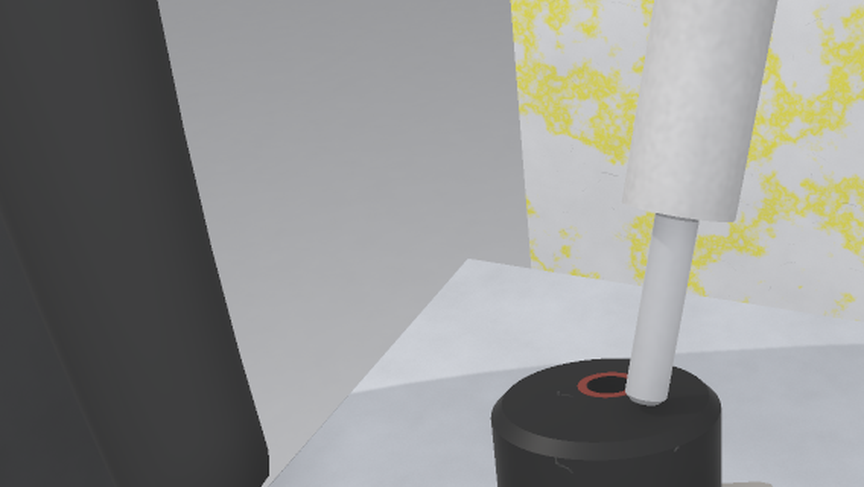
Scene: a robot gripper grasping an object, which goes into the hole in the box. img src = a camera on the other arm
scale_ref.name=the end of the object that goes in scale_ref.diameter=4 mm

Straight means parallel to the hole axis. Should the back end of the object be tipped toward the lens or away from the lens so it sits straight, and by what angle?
Toward the lens, 6°

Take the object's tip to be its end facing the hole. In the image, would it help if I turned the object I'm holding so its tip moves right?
Yes

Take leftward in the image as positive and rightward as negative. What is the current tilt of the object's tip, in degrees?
12°

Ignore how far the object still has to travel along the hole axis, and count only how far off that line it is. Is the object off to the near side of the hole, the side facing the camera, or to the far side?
near

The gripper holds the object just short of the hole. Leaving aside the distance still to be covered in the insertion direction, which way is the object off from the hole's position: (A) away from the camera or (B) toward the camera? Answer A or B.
B

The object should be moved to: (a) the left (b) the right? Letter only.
a
